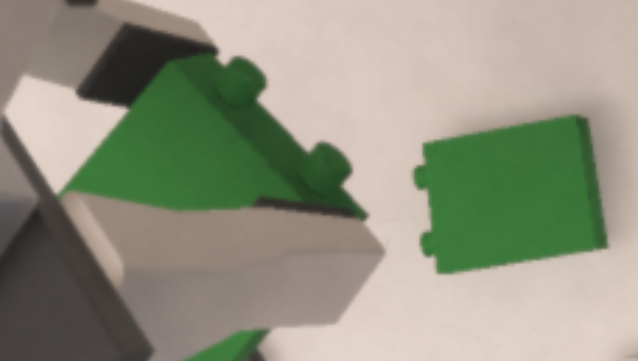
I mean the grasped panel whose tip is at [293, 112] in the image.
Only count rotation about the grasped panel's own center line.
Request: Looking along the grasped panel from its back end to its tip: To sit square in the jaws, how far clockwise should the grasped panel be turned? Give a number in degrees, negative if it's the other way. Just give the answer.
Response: -24
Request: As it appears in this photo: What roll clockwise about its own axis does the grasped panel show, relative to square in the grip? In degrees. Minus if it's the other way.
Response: -24
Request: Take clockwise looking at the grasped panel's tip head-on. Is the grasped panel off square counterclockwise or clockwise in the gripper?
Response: counterclockwise
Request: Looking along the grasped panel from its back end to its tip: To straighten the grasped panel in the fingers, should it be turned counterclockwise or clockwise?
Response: counterclockwise
